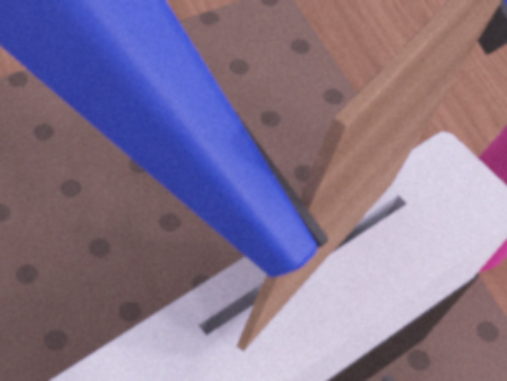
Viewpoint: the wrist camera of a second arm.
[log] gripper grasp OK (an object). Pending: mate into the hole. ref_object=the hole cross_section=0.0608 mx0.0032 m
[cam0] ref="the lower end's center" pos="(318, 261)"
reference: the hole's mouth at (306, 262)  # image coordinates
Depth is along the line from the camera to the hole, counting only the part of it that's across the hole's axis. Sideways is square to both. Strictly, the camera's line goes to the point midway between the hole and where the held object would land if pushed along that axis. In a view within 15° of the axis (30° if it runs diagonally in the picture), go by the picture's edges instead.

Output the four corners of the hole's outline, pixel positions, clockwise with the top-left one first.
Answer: (197, 325), (398, 194), (407, 203), (206, 335)
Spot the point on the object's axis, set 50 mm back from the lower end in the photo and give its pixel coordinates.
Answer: (410, 87)
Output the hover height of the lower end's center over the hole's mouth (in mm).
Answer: 3.4 mm
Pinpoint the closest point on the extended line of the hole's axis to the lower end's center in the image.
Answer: (310, 254)
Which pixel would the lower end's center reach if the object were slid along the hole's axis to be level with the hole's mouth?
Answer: (314, 269)
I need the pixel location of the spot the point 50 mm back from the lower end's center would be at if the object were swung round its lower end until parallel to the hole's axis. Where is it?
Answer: (395, 94)
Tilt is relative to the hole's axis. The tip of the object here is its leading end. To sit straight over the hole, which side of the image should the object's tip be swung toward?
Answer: Right
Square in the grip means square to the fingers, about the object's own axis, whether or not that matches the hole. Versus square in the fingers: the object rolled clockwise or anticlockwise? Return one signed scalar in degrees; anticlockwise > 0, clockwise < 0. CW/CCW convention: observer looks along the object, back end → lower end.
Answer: 1
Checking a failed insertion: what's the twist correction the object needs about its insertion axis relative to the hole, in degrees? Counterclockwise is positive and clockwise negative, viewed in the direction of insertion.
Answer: -14°
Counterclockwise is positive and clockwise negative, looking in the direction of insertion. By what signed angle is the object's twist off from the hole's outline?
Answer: +14°
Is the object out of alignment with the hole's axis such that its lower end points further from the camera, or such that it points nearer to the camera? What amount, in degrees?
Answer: Nearer, 3 deg
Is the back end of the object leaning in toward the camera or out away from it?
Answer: away
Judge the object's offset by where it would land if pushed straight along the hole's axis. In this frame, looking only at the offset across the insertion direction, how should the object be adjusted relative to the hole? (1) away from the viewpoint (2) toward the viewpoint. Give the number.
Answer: 1
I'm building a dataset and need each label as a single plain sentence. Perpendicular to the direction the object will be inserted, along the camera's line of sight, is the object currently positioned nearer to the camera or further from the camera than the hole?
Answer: It is positioned nearer to the camera.
